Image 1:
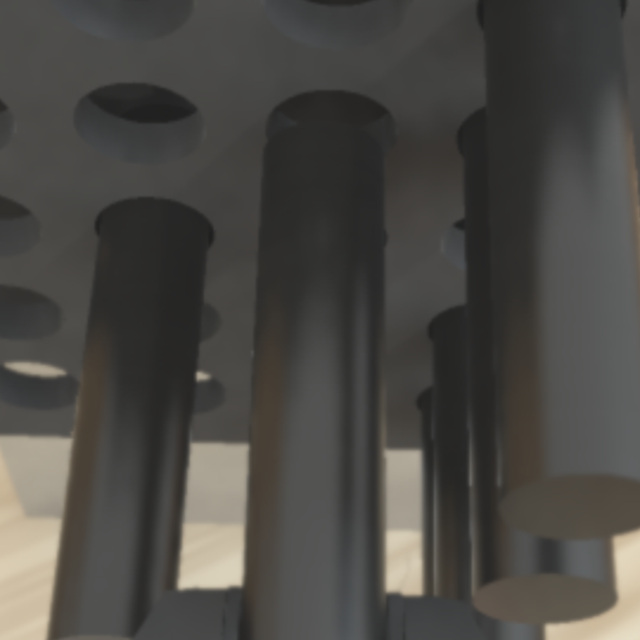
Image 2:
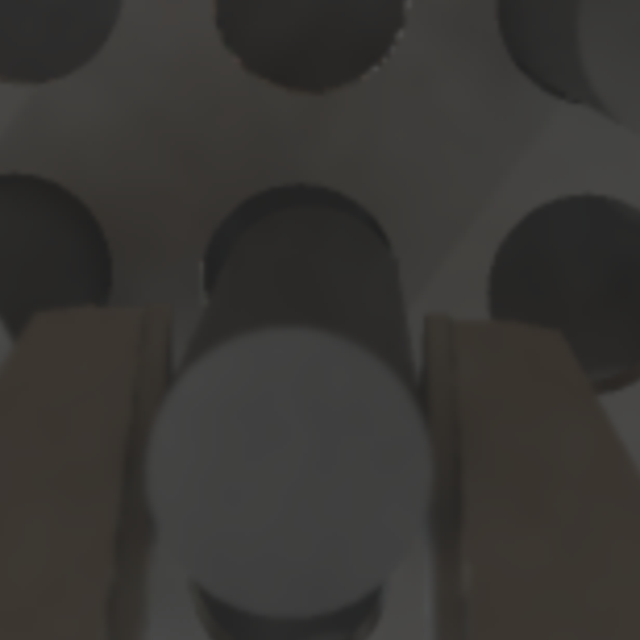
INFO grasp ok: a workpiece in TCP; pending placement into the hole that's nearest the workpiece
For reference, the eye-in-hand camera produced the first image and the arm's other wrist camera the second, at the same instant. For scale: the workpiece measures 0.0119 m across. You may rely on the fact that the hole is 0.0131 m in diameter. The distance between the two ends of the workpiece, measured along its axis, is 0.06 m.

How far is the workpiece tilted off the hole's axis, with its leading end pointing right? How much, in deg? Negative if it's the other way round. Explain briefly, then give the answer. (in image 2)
Leading end at [309, 298]
50 mm back along its center line: [294, 429]
If it were straight, that would be at [308, 444]
The difference has a component of 14.7 px left
At about 21.94 px/mm, that's 14.7 / 21.94 = 0.7 mm
Its tail end leans asin(0.7 / 50) = 1° that way, so its leading end points right
Answer: 1

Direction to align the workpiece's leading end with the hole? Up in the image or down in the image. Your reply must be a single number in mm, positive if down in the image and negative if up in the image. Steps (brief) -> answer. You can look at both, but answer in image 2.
Leading end at [309, 298], hole at [299, 284]
Gap along the axis ≈ 3.5 mm
Pushed straight in, it lands at [309, 290]
Its miss has a component of 6.8 px down in the image
Scale that way ≈ 15.34 px/mm
Offset = 6.8 / 15.34 = 0.4 mm
Answer: -0.4

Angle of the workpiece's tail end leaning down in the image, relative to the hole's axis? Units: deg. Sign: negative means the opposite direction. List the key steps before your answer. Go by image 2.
Leading end at [309, 298]
50 mm back along its center line: [294, 429]
If it were straight, that would be at [308, 444]
The difference has a component of 15.2 px up in the image
At about 22.23 px/mm, that's 15.2 / 22.23 = 0.7 mm
Its tail end leans asin(0.7 / 50) = 1° that way, so its leading end points down in the image
Answer: -1
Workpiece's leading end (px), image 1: [323, 157]
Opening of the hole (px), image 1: [331, 131]
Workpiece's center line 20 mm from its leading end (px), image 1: [319, 337]
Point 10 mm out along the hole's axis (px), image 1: [328, 215]
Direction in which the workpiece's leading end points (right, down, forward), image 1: [0.02, -0.86, 0.51]
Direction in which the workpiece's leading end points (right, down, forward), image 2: [0.01, 0.08, 1.00]
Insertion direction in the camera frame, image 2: [0.00, 0.06, 1.00]
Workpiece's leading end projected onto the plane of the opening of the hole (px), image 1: [324, 129]

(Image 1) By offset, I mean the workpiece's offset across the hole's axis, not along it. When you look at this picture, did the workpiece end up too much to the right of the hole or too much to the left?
left

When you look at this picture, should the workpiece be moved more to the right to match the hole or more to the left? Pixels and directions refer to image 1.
right
